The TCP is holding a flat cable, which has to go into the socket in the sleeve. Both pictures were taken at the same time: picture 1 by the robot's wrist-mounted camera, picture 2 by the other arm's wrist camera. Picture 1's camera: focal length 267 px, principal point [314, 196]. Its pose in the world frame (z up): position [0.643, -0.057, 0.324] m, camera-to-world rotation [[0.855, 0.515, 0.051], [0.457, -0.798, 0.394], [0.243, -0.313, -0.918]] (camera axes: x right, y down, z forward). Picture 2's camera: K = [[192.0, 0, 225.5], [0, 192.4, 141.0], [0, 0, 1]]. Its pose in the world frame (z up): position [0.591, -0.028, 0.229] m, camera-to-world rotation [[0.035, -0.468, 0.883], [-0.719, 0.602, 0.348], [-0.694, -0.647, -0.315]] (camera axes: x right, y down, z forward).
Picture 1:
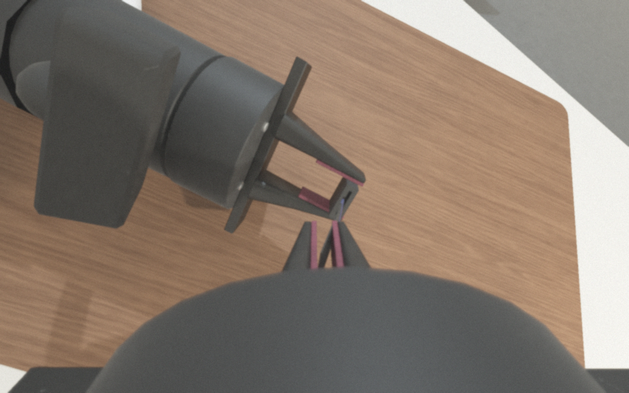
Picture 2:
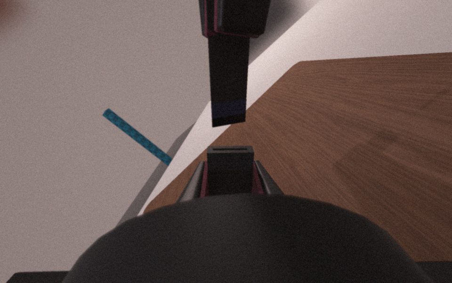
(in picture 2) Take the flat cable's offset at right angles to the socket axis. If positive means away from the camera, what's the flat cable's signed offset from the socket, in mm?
-2 mm

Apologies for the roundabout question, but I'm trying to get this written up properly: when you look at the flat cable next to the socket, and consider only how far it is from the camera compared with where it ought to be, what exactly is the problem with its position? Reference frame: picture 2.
It's too close to the camera

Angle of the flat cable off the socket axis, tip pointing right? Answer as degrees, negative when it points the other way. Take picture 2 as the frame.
0

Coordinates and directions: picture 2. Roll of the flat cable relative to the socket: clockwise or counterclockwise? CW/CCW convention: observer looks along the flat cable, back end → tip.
Counterclockwise

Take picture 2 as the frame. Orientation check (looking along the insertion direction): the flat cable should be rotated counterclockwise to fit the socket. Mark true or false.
False

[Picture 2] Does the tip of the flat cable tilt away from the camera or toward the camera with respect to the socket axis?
Away

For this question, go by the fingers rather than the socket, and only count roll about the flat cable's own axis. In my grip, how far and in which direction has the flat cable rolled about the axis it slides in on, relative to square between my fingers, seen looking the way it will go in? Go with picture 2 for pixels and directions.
8° clockwise

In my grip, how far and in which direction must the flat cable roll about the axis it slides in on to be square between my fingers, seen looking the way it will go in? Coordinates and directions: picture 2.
8° counterclockwise
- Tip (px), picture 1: [341, 210]
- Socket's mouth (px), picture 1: [343, 203]
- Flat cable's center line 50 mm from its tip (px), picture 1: [320, 265]
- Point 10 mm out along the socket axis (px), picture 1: [343, 211]
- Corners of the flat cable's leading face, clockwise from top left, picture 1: [343, 196], [345, 196], [339, 224], [338, 224]
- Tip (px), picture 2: [229, 124]
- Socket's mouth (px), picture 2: [230, 149]
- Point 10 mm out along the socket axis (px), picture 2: [230, 128]
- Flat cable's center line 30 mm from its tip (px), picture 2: [229, 42]
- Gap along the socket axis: 0.012 m
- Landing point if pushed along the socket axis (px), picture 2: [228, 150]
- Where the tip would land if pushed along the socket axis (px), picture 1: [341, 201]
